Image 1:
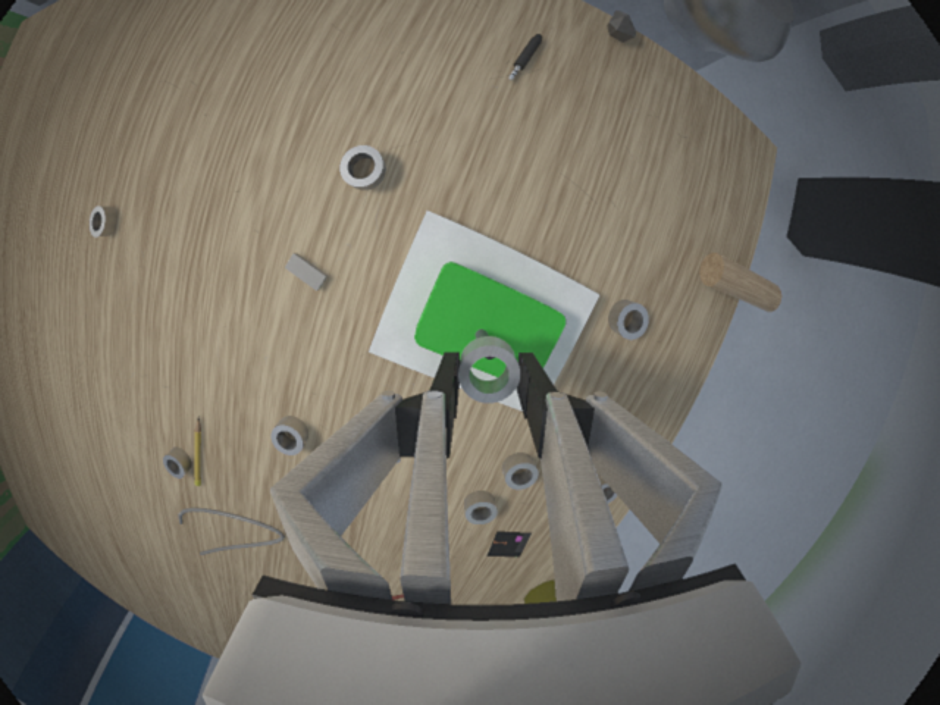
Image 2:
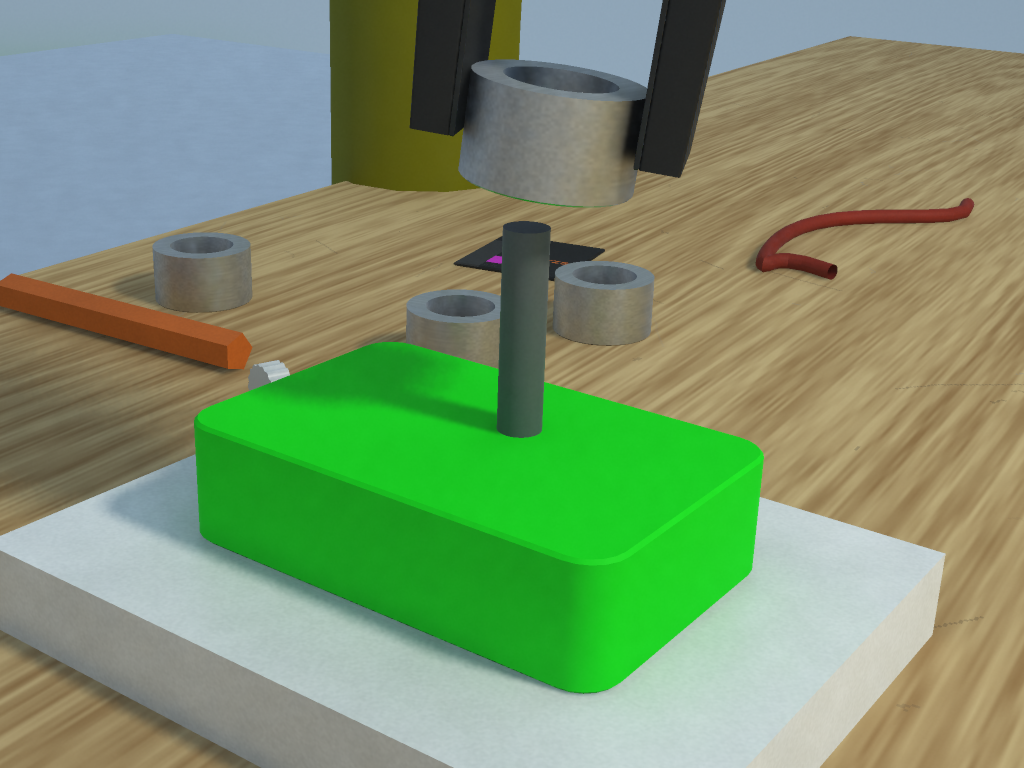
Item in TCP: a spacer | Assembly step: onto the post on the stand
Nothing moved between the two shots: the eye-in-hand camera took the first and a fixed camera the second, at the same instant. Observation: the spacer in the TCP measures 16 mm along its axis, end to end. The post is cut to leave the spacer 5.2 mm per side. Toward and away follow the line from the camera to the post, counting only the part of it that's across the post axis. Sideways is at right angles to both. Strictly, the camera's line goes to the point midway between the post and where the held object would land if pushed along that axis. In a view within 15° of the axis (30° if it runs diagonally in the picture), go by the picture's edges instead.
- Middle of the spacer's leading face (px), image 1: [487, 363]
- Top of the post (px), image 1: [490, 352]
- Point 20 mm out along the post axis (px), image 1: [497, 366]
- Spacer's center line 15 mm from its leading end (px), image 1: [489, 374]
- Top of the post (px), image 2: [526, 227]
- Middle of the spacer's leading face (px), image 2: [545, 181]
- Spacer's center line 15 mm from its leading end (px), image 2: [560, 87]
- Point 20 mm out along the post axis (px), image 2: [531, 99]
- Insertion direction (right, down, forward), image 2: [-0.03, 0.93, 0.36]
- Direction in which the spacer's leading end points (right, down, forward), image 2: [-0.14, 0.91, 0.38]
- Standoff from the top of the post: 7 mm
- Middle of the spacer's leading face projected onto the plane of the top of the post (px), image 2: [544, 223]
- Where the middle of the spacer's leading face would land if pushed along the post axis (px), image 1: [486, 359]
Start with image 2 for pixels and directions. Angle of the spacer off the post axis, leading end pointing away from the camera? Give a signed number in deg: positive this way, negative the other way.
1
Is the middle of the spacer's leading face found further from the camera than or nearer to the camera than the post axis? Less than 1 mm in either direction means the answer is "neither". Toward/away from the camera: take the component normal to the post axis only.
Further
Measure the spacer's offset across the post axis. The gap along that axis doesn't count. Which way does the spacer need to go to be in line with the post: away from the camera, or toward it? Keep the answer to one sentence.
It needs to go toward the camera.
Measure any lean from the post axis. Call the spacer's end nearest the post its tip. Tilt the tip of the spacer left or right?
Right
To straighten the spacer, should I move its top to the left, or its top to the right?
Top to the left
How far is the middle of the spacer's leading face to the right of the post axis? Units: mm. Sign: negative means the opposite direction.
3
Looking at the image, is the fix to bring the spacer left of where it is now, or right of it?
The fix is to bring it left.
